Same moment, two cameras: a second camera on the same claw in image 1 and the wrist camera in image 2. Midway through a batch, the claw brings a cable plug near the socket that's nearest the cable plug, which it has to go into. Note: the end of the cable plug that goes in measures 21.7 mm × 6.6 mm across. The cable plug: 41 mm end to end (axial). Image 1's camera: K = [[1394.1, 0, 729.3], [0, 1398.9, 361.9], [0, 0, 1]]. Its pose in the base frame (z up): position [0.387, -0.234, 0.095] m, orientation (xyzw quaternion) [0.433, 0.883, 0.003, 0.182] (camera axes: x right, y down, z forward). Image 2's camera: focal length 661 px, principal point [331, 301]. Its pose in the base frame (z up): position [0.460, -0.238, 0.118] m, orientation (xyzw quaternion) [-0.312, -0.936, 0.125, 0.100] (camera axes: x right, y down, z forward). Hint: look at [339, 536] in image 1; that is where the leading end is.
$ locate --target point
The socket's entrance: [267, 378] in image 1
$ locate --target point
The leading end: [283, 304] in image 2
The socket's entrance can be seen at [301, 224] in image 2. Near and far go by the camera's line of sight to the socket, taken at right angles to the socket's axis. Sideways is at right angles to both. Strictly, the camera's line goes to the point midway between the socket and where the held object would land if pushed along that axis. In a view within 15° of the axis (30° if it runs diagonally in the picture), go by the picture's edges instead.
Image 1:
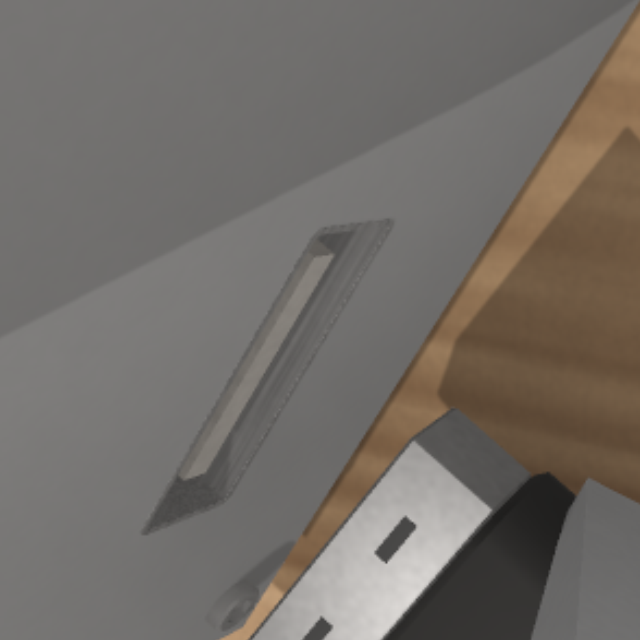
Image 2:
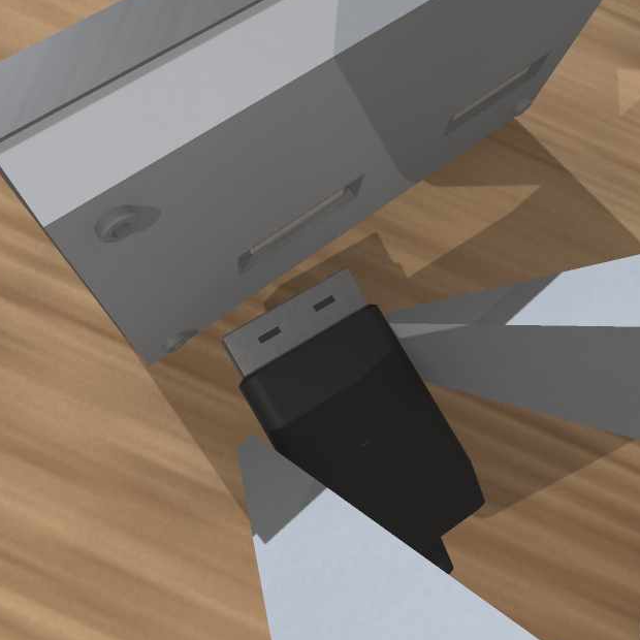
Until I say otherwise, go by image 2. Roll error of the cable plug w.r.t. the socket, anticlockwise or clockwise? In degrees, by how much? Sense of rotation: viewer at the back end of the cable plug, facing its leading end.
0.0°
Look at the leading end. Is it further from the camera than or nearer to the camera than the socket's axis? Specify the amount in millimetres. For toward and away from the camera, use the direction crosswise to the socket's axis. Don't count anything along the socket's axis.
3 mm further
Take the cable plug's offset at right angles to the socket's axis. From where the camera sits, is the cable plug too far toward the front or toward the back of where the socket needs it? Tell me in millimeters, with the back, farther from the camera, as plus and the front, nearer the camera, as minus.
+3 mm
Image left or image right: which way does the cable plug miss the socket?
Image left
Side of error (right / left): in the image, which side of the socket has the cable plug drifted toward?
Left
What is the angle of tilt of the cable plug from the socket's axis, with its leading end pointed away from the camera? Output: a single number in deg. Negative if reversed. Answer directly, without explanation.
-6.7
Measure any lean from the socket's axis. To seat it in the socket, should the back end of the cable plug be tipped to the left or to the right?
right
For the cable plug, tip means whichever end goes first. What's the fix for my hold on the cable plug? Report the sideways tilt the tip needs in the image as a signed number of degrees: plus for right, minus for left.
-7.3°
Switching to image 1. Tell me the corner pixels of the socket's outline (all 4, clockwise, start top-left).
[317, 234], [389, 225], [224, 499], [144, 530]
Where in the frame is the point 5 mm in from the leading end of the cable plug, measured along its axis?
[397, 587]
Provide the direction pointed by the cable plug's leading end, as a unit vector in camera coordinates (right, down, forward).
[-0.75, -0.66, -0.02]
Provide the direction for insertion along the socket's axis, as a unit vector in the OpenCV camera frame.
[-0.76, -0.63, 0.15]
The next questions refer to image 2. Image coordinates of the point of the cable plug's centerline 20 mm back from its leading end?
[350, 416]
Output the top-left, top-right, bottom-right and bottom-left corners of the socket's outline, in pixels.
[240, 255], [362, 175], [355, 197], [241, 273]
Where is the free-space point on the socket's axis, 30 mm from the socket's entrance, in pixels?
[427, 381]
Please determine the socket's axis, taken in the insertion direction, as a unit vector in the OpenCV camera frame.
[-0.61, -0.77, 0.17]
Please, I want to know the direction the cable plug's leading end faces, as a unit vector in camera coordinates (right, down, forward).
[-0.51, -0.86, 0.06]
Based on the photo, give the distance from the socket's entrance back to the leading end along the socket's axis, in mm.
7
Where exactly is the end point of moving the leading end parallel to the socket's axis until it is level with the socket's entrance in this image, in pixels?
[255, 267]
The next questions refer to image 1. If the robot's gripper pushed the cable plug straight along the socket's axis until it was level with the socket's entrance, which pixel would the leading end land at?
[259, 463]
